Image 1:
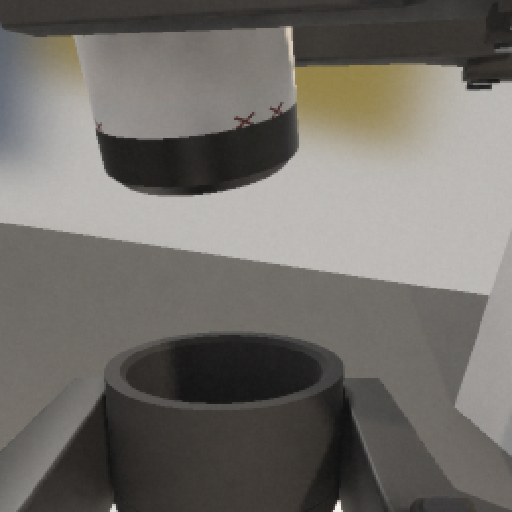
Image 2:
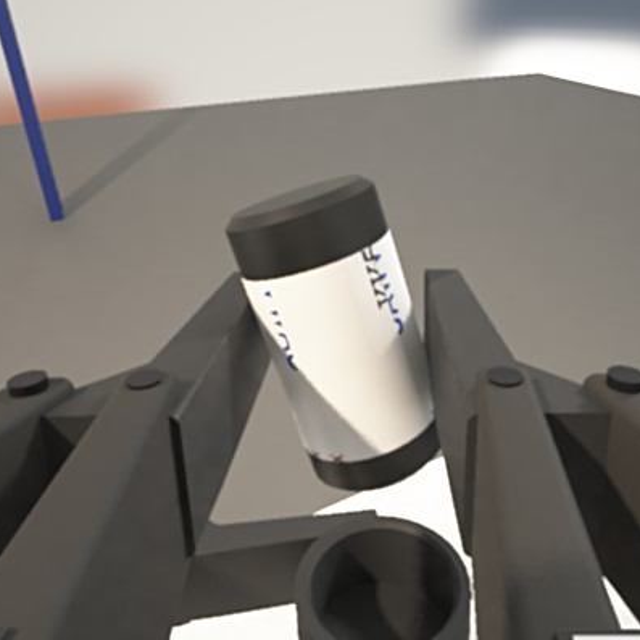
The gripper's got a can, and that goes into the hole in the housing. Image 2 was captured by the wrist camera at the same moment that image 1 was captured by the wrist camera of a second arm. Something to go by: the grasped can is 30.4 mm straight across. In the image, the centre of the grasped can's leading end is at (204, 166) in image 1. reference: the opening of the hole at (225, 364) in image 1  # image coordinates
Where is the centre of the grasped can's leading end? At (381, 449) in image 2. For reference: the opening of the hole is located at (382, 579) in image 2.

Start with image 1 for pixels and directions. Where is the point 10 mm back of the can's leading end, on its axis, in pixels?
(194, 100)

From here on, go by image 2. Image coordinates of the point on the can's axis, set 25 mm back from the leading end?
(347, 347)

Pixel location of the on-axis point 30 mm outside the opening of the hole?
(381, 468)

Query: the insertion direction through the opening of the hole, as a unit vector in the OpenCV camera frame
[0.02, 0.96, 0.28]

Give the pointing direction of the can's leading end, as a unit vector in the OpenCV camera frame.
[0.29, 0.93, 0.23]

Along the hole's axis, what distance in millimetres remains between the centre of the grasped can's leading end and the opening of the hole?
32.8 mm

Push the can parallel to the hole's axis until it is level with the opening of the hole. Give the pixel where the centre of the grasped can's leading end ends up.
(383, 569)

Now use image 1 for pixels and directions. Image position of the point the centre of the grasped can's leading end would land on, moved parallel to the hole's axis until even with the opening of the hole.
(209, 362)

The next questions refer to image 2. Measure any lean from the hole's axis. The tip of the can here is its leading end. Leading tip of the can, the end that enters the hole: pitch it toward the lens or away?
Away

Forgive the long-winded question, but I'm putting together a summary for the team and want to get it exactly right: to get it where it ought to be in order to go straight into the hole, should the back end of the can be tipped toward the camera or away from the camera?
Toward

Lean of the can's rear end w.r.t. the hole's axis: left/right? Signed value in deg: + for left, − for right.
16

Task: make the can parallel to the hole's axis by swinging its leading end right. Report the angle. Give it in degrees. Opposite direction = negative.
-16

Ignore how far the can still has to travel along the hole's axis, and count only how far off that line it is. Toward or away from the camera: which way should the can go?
Toward the camera

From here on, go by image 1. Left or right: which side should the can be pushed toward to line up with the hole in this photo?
right

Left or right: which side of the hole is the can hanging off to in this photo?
left
